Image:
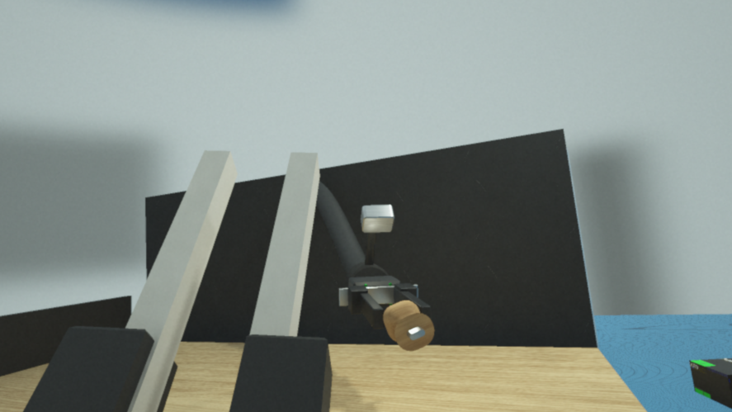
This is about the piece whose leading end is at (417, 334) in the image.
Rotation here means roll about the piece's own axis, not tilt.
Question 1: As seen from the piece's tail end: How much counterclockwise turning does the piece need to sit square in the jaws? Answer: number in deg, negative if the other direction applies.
20
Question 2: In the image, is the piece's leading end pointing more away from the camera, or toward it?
toward
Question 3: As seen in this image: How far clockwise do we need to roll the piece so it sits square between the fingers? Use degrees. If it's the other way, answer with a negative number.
20
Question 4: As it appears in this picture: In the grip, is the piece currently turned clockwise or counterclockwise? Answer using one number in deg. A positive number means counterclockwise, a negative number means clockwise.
20
